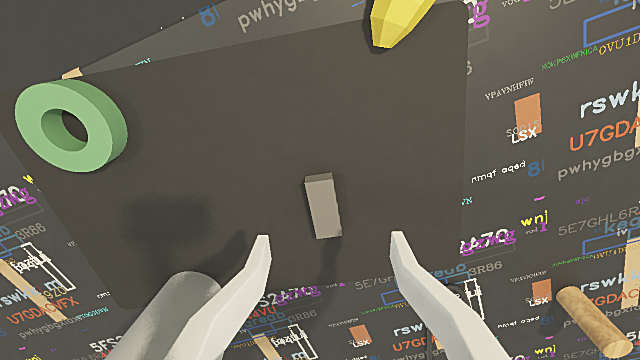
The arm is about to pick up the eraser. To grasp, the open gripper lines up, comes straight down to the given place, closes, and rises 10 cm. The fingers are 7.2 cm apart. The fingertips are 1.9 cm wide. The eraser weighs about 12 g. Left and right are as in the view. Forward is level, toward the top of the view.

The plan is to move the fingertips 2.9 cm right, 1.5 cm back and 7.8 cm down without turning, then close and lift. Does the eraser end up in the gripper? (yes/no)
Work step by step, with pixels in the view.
Open fingertips: [319, 202] and [405, 200]
Their height above the table: 0.6 cm
Way in: a finger hits the eraser at [318, 196].
Answer: no

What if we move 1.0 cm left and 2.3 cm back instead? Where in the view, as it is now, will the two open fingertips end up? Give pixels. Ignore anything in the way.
[256, 275] and [370, 273]

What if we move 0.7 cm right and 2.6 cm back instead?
[284, 280] and [397, 277]

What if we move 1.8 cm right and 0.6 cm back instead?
[300, 256] and [419, 253]

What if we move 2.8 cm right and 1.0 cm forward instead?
[317, 234] and [441, 231]
